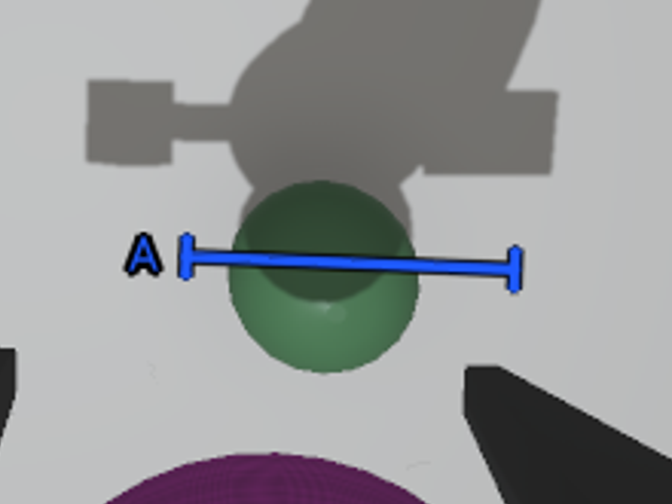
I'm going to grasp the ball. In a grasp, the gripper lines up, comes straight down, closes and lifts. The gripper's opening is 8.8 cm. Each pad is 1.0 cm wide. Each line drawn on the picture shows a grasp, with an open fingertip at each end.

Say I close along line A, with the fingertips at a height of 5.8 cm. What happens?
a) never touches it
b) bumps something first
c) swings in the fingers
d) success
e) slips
a
